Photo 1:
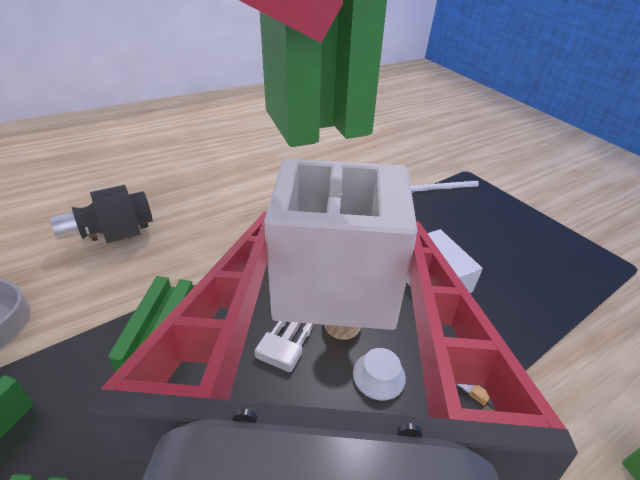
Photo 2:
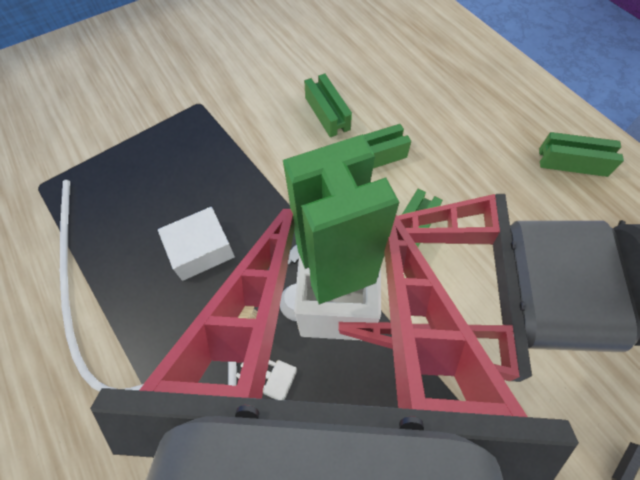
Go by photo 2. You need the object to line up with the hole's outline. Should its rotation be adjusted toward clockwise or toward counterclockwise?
It should be adjusted toward clockwise.
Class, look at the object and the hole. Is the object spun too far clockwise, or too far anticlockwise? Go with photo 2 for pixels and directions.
anticlockwise
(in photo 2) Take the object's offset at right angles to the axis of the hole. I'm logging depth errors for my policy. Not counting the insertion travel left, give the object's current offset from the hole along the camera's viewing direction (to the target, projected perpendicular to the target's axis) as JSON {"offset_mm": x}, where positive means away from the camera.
{"offset_mm": -7.6}
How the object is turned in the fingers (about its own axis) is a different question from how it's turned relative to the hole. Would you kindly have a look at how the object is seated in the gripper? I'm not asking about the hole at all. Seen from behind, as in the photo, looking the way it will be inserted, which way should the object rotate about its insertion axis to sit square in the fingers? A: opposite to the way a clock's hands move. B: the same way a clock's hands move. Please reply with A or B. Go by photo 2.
B
